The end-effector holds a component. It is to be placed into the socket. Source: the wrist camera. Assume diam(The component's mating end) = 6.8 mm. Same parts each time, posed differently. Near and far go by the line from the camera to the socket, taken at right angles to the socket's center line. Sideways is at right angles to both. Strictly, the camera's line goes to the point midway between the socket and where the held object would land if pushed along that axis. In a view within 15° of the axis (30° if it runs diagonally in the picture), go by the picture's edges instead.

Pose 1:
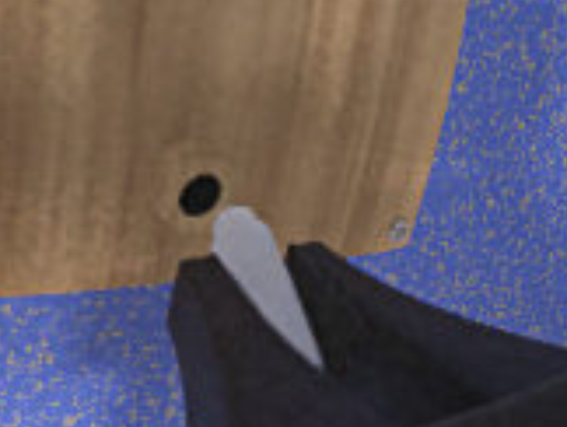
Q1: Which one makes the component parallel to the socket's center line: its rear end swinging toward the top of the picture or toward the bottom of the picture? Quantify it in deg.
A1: 13° up

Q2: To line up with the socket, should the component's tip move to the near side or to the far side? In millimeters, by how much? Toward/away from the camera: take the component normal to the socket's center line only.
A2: 1.2 mm to the near side

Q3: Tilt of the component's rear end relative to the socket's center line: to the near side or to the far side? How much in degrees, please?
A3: 4° to the near side

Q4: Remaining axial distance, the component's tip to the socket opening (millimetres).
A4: 8.7 mm

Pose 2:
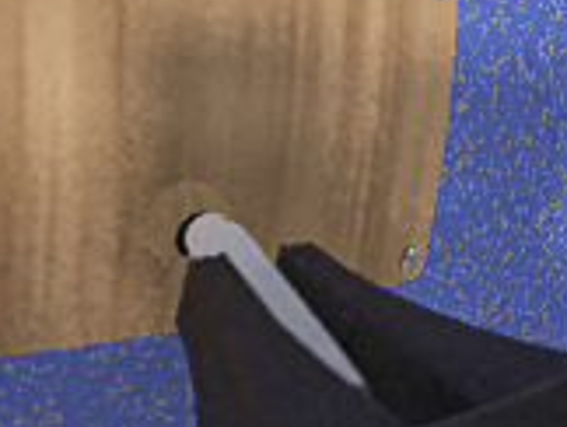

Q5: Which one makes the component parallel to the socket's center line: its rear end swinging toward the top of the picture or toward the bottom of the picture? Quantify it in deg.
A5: 7° up

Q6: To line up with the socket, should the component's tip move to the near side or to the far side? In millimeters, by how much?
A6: 2.4 mm to the far side

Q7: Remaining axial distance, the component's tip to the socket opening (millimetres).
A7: 4.2 mm

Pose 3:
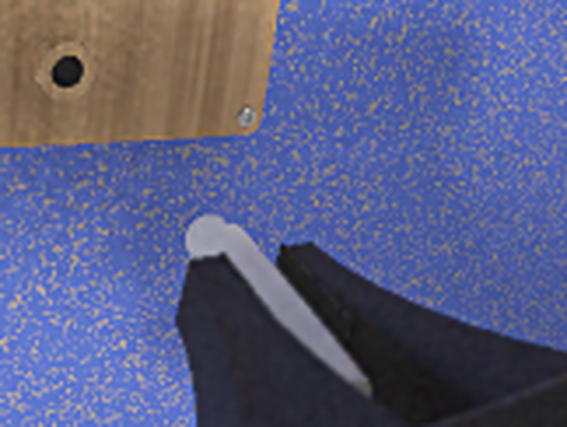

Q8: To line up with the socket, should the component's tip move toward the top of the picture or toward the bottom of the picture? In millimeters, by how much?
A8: 0.0 mm

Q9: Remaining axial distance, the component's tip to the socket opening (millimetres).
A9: 68.2 mm

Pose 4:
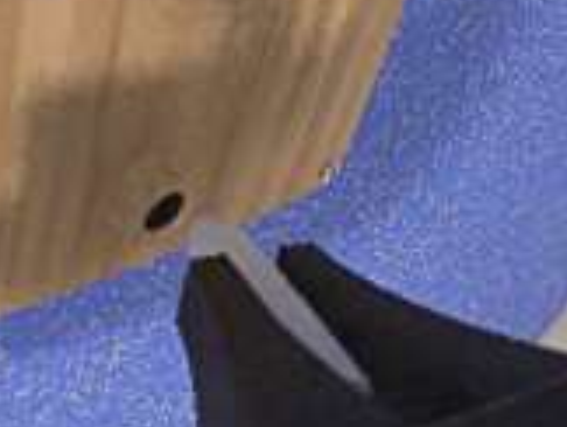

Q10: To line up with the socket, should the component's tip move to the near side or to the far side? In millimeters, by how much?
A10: 3.1 mm to the near side

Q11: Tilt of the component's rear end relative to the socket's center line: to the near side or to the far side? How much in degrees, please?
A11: 22° to the near side

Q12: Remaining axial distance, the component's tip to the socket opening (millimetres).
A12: 5.7 mm

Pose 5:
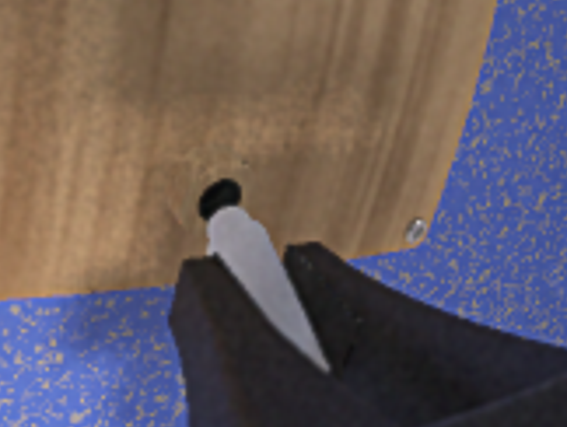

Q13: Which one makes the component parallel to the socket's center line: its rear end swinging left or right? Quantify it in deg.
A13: 8° right

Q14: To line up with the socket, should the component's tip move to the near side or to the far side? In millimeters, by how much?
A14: 1.4 mm to the near side

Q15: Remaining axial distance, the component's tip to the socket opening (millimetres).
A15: 3.7 mm

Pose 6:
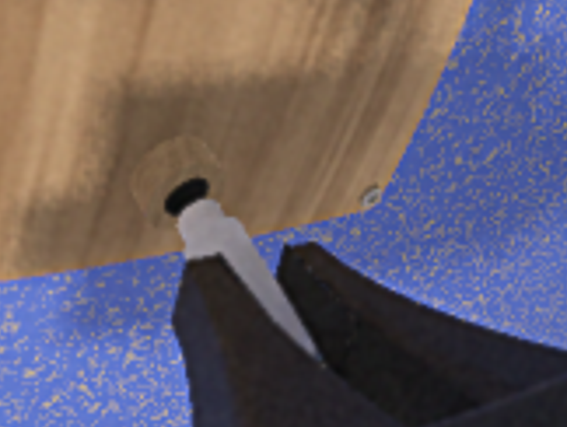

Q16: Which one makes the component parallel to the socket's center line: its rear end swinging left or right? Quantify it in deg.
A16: 0°

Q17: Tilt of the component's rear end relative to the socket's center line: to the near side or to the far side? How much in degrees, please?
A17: 0°

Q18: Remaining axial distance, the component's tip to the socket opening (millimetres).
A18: 3.7 mm

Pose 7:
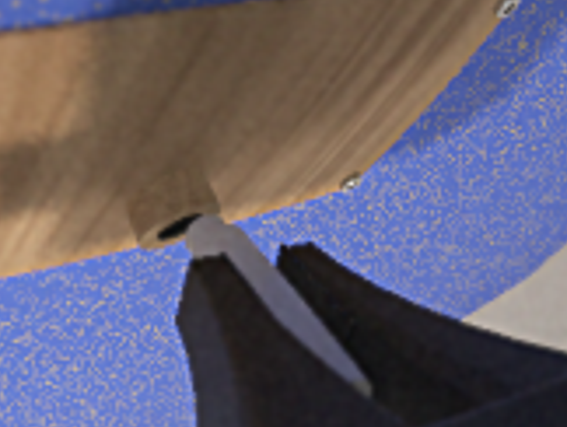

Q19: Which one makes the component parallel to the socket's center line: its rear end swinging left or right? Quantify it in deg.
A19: 10° left

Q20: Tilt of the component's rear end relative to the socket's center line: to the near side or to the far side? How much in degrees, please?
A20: 33° to the near side

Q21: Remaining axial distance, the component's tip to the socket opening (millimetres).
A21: 1.9 mm

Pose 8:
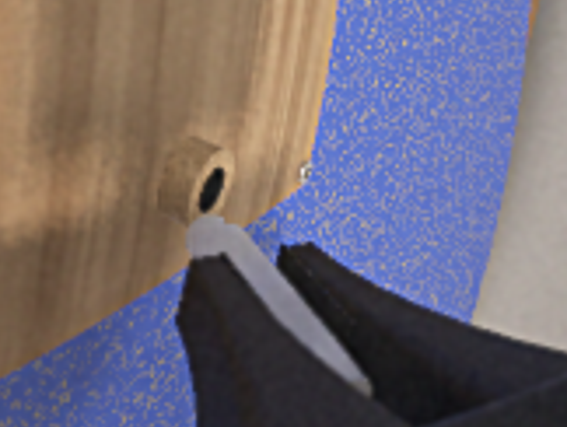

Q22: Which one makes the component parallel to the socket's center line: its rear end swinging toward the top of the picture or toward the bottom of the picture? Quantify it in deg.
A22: 16° up

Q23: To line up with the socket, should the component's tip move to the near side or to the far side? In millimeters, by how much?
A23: 5.3 mm to the far side

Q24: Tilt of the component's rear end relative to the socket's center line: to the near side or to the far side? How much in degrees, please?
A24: 27° to the near side

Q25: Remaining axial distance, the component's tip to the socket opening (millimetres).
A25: 4.2 mm
